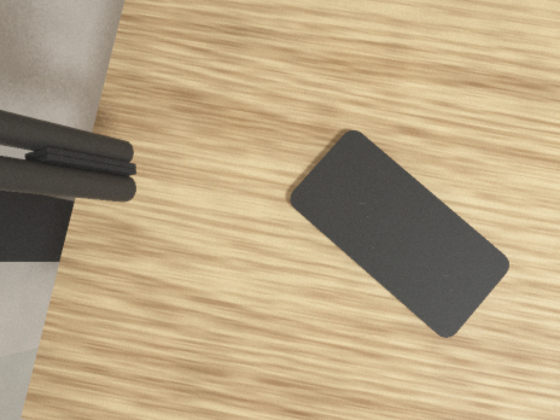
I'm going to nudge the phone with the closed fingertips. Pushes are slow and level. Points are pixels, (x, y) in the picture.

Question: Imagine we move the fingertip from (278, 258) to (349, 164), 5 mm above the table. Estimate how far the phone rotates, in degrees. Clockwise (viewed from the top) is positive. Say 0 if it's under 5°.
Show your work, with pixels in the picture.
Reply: In the picture, it goes mostly up.
The center of mass is at (398, 231).
The push's line passes left of the center of mass.
Pushing up, left of the center of mass, turns it clockwise.
Answer: 31
